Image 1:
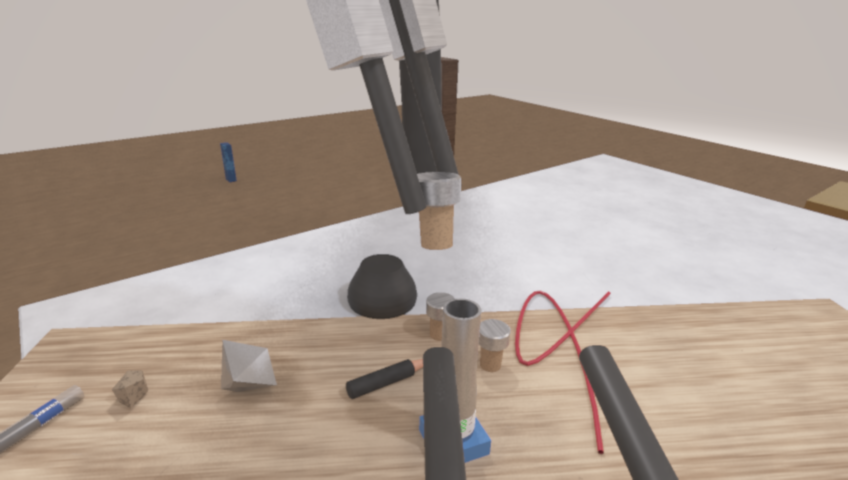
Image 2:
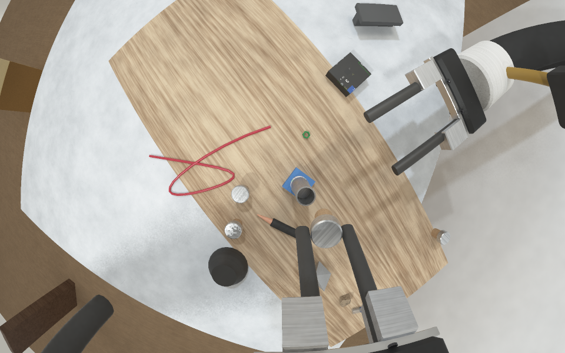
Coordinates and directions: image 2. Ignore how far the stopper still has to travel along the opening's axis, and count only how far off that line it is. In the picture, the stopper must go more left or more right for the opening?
More left
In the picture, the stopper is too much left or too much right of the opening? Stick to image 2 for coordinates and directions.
Too much right
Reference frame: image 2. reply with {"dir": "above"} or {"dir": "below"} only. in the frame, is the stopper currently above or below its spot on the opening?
{"dir": "below"}
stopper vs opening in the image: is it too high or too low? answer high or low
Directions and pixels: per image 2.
low
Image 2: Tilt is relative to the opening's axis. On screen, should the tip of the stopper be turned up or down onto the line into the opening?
down
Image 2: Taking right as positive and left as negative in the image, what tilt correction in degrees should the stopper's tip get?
-6.3°
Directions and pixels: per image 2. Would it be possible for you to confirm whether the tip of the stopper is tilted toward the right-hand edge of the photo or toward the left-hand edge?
It is tilted toward the right-hand edge.
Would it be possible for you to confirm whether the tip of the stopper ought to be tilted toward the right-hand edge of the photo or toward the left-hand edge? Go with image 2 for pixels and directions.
It ought to be tilted toward the left-hand edge.
